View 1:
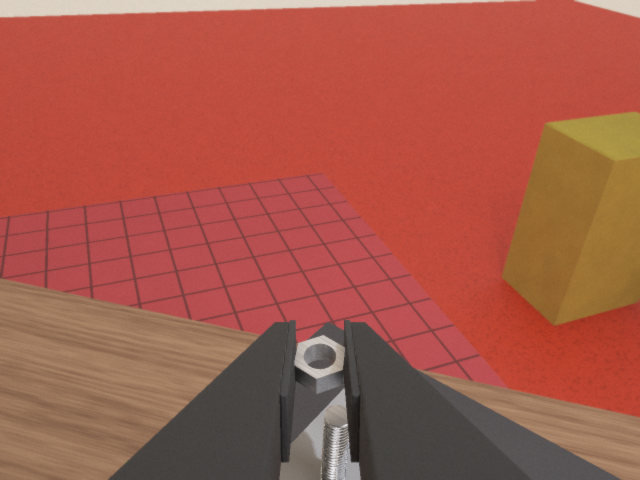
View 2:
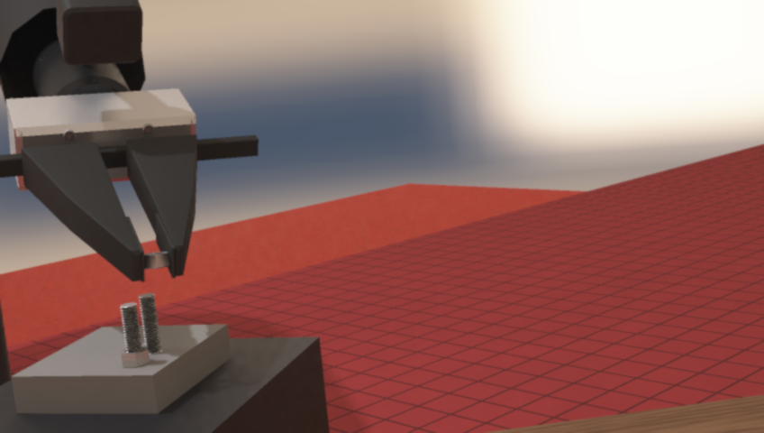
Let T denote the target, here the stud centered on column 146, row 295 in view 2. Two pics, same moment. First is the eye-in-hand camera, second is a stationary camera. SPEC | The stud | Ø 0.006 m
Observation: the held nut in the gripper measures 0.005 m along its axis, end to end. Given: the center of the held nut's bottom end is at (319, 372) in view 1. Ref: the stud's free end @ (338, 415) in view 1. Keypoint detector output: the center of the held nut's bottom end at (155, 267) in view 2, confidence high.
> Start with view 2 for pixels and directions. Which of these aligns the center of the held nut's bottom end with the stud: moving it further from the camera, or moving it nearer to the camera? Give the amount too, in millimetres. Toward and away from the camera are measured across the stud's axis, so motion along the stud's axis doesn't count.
Further, 1.7 mm

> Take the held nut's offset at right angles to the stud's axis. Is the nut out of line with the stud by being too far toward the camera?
Yes

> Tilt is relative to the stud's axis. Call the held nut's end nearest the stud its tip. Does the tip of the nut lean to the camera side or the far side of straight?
It leans to the camera side, by 5°.

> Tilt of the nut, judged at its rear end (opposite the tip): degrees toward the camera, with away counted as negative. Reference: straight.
-5°
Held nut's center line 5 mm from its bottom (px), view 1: (319, 356)
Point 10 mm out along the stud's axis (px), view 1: (341, 382)
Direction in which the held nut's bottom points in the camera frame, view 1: [0.00, 0.79, 0.62]
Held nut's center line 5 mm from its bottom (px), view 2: (154, 253)
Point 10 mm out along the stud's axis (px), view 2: (143, 268)
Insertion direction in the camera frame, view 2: [0.09, 0.98, 0.16]
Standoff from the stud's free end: 10.2 mm
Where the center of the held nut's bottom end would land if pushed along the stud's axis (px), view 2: (159, 294)
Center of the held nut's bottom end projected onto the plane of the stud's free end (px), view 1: (317, 405)
